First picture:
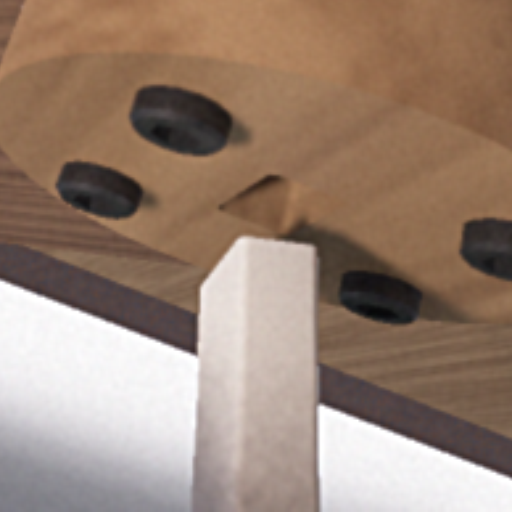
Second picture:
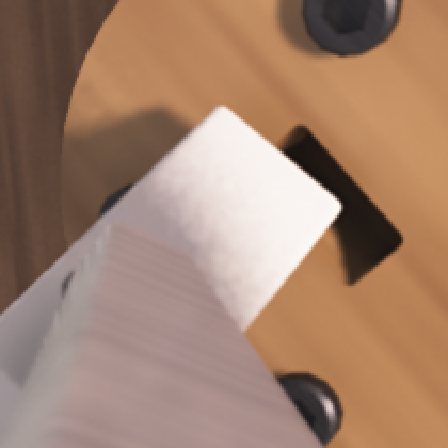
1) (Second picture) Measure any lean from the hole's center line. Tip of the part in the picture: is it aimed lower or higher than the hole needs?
higher
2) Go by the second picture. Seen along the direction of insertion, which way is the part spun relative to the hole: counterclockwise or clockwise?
It's spun counterclockwise.
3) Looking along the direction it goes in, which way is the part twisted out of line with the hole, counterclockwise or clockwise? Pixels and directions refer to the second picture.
It's twisted 5° counterclockwise out of line.
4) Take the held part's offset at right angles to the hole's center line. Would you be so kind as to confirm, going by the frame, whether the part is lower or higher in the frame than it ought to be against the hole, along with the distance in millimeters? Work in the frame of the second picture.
Higher, 2.2 mm
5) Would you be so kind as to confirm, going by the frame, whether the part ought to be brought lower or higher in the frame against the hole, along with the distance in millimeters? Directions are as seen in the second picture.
Lower, 2.2 mm
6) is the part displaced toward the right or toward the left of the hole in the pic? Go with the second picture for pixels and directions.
toward the left
